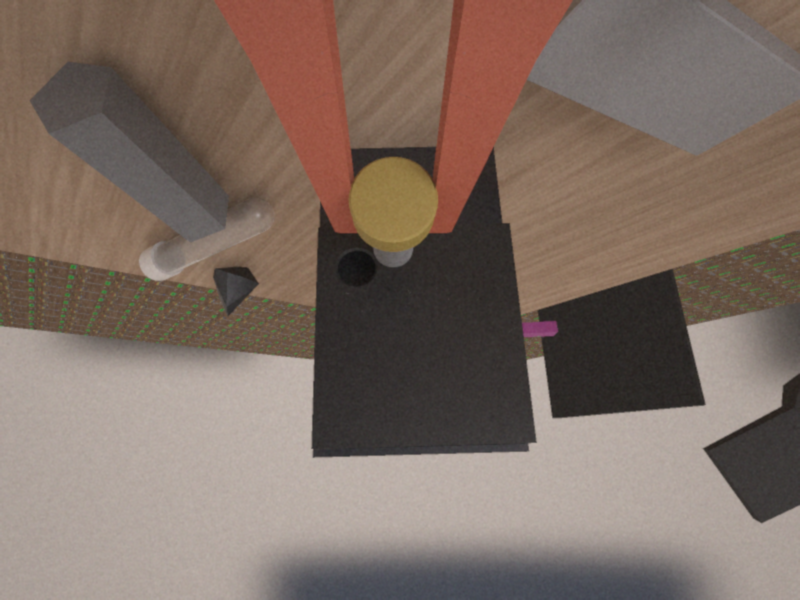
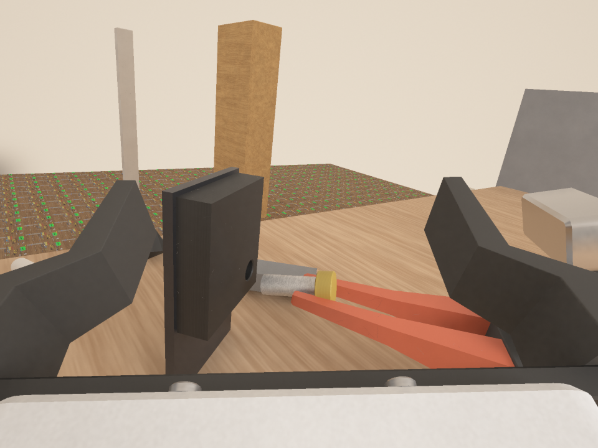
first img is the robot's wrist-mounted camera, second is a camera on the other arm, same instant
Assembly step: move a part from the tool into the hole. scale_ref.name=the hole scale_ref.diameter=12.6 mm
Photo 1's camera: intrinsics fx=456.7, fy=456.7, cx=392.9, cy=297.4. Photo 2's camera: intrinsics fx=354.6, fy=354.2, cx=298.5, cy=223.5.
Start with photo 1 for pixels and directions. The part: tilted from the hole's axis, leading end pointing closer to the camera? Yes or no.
no

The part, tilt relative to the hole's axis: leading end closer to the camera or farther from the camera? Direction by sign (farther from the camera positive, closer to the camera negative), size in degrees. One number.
10

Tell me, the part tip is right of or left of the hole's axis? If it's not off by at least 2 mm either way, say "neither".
right

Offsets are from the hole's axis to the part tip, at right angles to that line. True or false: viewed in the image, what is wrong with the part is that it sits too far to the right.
True
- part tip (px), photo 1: [393, 248]
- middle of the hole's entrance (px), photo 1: [356, 266]
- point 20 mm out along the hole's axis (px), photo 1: [351, 240]
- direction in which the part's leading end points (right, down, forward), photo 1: [0.00, 0.15, 0.99]
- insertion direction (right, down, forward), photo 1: [0.00, 0.32, 0.95]
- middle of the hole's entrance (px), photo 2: [249, 270]
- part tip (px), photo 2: [264, 284]
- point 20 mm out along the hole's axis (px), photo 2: [280, 277]
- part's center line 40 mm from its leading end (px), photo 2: [331, 288]
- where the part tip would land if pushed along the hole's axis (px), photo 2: [241, 278]
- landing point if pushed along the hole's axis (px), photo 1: [393, 266]
